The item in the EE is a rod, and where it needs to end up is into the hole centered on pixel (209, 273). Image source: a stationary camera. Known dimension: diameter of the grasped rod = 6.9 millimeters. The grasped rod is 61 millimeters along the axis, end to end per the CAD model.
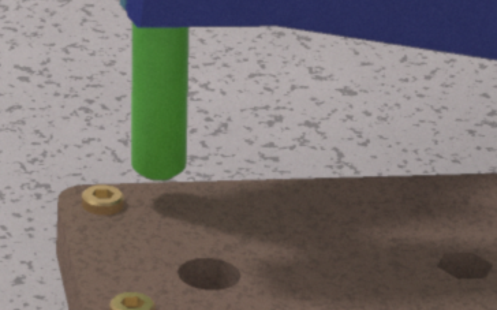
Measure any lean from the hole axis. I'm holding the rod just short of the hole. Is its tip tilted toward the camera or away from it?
Away from the camera.
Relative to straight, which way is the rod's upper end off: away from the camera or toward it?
Its upper end is off toward the camera.
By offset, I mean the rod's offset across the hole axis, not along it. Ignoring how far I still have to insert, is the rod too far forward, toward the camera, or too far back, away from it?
It's too far back.
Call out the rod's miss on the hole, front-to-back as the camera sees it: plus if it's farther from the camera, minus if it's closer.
+17 mm
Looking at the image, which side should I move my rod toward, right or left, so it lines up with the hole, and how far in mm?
Right, 7 mm
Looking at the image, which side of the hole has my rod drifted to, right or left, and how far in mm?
Left, 7 mm
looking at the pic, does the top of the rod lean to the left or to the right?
left
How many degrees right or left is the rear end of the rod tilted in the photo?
2.2° left.
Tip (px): (158, 170)
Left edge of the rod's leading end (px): (139, 170)
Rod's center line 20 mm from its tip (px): (160, 31)
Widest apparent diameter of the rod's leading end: 38 px
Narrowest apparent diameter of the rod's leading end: 21 px
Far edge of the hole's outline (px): (209, 258)
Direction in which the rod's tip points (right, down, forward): [0.02, 0.84, 0.53]
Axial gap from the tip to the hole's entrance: 4 mm
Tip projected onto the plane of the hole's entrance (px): (157, 201)
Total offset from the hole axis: 18 mm
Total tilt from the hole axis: 5.4 degrees
